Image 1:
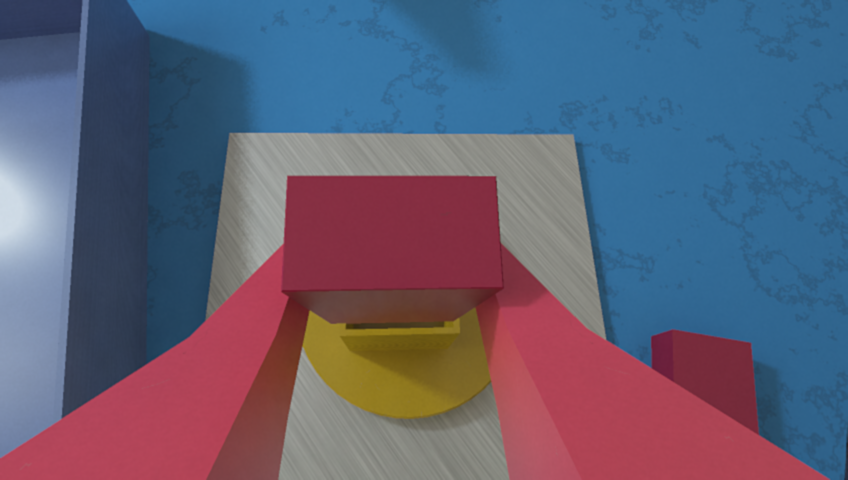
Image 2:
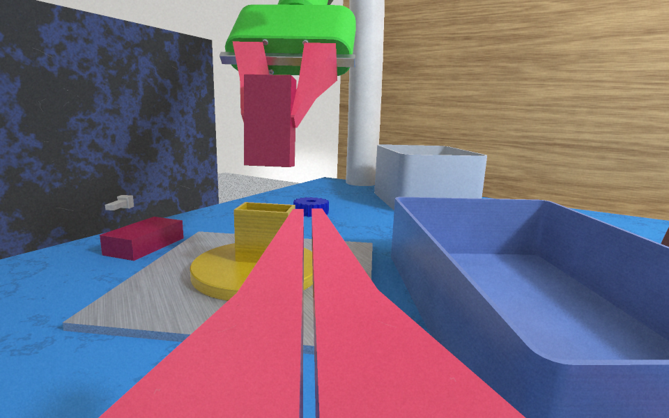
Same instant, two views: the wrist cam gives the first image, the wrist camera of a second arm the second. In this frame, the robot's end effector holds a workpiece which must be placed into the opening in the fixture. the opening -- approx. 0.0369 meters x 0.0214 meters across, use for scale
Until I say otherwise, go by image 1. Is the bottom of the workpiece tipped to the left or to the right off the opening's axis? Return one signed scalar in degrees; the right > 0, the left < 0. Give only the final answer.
-1
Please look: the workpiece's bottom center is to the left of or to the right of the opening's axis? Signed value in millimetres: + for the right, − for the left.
-2.3
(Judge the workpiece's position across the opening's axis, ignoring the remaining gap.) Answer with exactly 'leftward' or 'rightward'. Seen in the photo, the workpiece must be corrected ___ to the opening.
rightward
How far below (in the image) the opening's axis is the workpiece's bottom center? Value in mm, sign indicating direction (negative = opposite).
4.8
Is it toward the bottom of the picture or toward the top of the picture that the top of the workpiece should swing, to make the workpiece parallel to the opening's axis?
up
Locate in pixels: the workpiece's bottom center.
(392, 289)
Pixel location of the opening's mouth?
(399, 297)
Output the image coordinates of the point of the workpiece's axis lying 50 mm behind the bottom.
(393, 251)
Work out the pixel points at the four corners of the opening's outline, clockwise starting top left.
(347, 268), (450, 267), (453, 327), (345, 329)
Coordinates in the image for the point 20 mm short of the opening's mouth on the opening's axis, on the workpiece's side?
(400, 283)
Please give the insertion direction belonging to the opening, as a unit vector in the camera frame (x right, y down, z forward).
[-0.06, 0.36, 0.93]
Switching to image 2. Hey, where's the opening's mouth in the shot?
(265, 207)
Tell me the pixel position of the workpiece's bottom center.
(269, 165)
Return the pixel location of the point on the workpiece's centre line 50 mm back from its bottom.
(270, 98)
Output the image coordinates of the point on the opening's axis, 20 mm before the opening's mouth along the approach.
(265, 181)
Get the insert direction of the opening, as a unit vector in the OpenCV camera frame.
[-0.03, 0.97, 0.25]
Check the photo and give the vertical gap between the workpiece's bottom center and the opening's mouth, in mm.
31.3 mm
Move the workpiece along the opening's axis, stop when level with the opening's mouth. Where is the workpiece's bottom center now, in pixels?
(270, 205)
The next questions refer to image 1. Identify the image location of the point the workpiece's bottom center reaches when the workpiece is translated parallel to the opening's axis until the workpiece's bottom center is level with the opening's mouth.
(392, 311)
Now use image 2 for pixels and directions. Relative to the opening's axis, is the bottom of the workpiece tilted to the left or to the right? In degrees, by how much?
left, 1 degree
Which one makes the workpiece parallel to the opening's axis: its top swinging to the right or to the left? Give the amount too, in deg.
left, 1 degree
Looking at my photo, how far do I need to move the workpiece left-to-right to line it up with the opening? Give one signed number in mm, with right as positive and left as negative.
-3.6 mm
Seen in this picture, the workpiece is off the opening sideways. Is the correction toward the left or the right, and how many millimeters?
Toward the left, 3.6 mm
